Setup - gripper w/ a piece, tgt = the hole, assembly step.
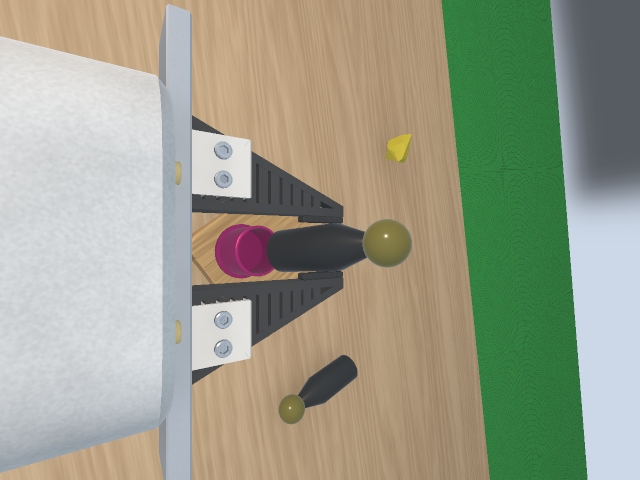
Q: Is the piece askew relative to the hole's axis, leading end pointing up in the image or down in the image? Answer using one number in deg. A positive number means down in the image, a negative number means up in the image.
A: 2
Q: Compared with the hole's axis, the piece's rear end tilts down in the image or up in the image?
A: Up
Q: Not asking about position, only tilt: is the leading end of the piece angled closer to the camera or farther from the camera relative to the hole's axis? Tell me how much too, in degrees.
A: 10° closer
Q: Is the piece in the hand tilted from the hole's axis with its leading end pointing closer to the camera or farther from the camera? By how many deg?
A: 10° closer
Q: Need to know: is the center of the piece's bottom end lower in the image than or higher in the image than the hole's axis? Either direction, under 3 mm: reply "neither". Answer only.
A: neither
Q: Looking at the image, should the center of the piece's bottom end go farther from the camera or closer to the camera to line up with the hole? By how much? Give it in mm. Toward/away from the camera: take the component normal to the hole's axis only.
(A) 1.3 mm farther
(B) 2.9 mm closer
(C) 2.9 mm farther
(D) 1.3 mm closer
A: C
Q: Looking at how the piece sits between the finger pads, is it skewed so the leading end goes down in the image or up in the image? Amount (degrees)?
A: 4° down
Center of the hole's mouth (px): (259, 250)
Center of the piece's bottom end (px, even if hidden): (281, 251)
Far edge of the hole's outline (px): (279, 250)
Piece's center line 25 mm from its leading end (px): (327, 247)
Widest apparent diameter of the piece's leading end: 39 px
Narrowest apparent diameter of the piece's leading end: 29 px
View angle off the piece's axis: 43°
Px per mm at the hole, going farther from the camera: 1.8
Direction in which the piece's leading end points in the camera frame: [-0.77, 0.07, 0.63]
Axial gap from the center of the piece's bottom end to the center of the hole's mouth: 24.3 mm
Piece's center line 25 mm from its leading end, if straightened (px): (319, 250)
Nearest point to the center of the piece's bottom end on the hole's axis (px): (287, 250)
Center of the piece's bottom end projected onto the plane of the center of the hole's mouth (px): (254, 251)
